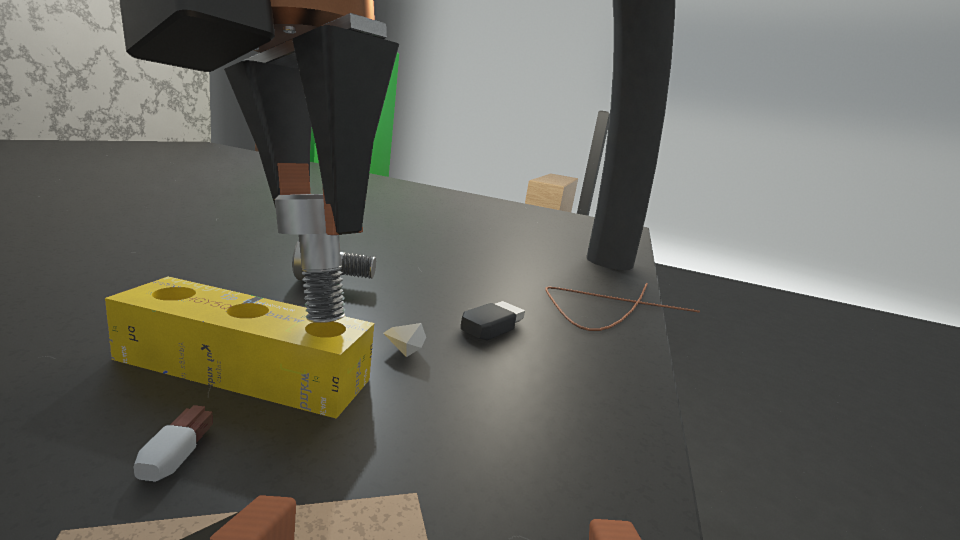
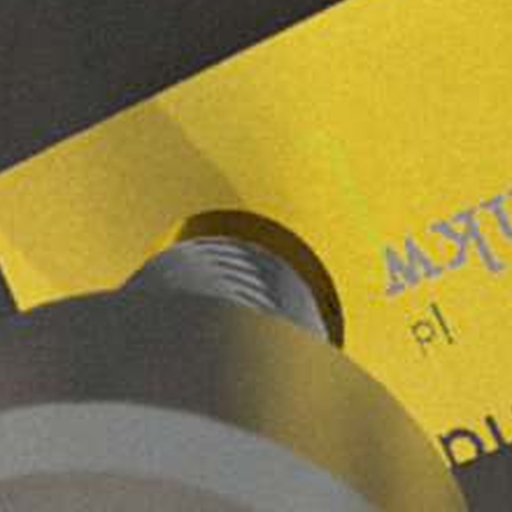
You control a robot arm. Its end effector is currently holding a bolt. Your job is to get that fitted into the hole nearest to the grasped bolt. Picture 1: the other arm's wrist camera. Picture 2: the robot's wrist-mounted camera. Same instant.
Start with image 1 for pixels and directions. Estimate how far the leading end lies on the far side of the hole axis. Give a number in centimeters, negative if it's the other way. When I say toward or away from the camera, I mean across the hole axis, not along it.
0.01

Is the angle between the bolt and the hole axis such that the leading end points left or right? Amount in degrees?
right, 7°

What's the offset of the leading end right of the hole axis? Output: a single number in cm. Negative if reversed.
-0.01

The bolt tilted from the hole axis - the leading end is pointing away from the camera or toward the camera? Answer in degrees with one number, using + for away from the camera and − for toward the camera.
-10

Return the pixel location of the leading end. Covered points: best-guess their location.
(326, 317)

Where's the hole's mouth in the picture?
(325, 328)

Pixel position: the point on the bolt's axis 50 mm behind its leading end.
(318, 221)

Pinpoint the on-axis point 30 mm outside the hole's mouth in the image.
(328, 274)

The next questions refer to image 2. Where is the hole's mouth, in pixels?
(233, 322)

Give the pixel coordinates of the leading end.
(215, 346)

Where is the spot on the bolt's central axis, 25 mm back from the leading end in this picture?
(186, 473)

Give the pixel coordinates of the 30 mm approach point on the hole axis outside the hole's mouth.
(116, 462)

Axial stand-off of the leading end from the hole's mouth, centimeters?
0.62 cm

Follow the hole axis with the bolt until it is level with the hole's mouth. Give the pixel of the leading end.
(235, 322)

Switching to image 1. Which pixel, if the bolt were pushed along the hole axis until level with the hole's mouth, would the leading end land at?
(325, 328)

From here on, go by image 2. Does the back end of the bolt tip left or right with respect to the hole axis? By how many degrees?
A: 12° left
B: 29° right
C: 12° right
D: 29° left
C

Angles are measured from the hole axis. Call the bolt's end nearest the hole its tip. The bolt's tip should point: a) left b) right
b
